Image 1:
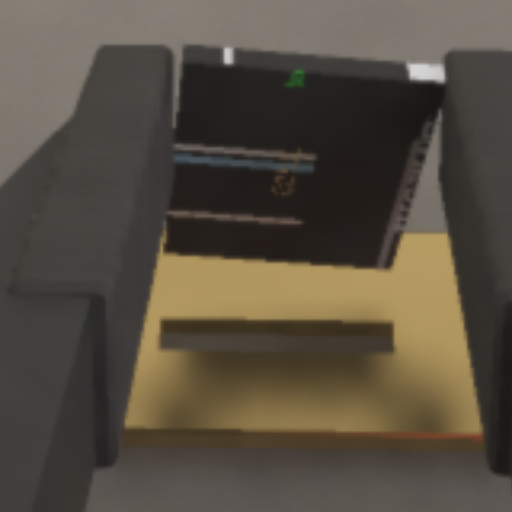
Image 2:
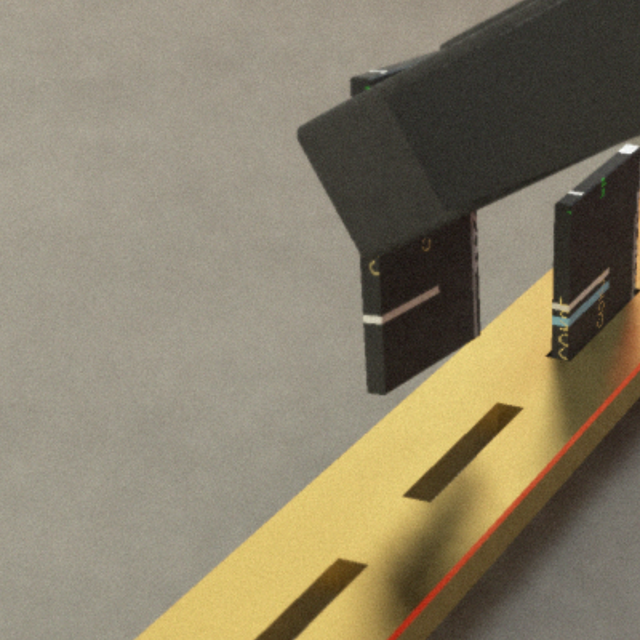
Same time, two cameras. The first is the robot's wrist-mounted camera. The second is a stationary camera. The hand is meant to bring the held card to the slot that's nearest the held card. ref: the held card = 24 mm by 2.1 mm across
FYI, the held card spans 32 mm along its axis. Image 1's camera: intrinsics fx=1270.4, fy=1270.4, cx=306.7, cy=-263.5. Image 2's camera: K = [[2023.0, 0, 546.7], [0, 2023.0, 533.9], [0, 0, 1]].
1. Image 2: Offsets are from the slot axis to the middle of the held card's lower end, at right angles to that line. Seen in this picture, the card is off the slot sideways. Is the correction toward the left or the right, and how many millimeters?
Toward the right, 4 mm

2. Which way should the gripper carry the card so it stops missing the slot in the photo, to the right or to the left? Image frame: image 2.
It should carry it to the right.

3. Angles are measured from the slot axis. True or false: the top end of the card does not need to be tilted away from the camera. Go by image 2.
True

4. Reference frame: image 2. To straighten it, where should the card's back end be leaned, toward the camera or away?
It should be leaned toward the camera.

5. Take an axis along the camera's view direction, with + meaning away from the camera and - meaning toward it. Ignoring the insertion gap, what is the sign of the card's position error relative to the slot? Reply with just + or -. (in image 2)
+

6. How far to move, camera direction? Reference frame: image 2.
2 mm toward the camera.

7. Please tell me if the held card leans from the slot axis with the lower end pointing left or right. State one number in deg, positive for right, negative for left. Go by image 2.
2

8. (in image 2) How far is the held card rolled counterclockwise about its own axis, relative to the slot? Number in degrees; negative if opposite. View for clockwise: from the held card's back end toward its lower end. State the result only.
0
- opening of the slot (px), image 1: (276, 335)
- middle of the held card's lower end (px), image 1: (277, 254)
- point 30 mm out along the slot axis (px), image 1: (273, 199)
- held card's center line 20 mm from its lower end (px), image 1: (300, 141)
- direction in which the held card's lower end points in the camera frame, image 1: [-0.12, 0.78, 0.61]
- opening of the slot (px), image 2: (465, 450)
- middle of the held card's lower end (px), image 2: (426, 364)
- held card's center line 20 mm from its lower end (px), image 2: (418, 178)
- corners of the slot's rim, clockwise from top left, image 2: (401, 496), (497, 402), (524, 407), (430, 502)
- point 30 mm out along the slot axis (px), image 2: (465, 185)
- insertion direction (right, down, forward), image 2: [-0.02, 0.88, 0.48]
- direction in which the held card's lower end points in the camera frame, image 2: [0.02, 0.93, 0.36]
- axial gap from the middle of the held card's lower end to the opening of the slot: 9 mm
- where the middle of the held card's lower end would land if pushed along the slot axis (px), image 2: (427, 442)
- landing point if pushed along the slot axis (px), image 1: (278, 292)
